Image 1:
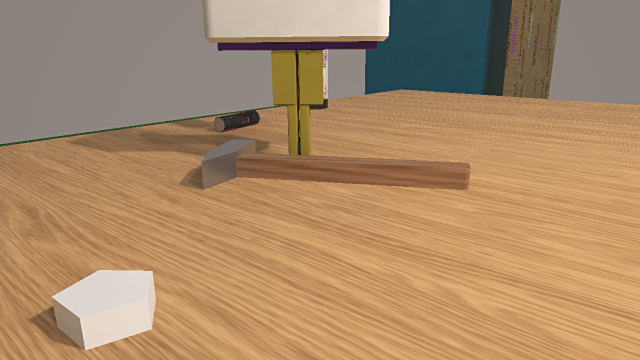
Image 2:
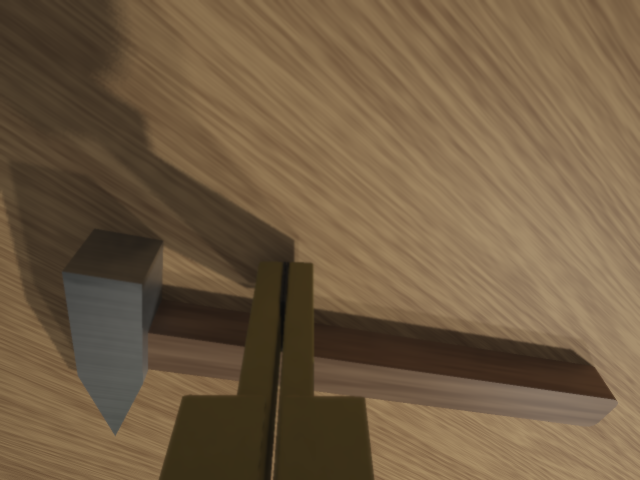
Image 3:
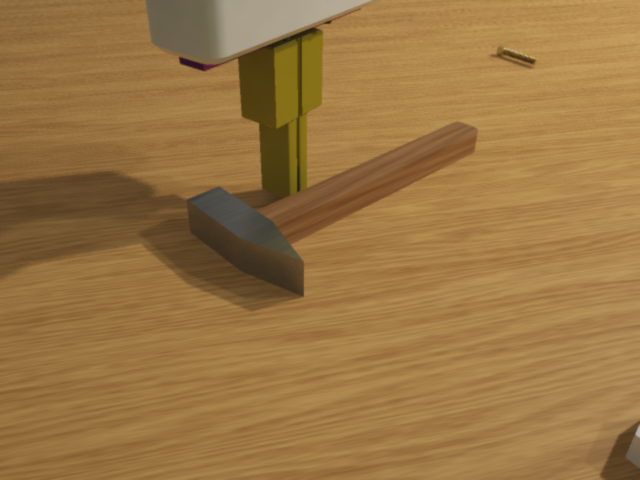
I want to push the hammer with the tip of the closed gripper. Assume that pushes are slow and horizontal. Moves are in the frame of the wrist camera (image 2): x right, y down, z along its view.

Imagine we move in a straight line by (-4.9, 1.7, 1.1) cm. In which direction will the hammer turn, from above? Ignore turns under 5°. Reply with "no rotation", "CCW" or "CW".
CW
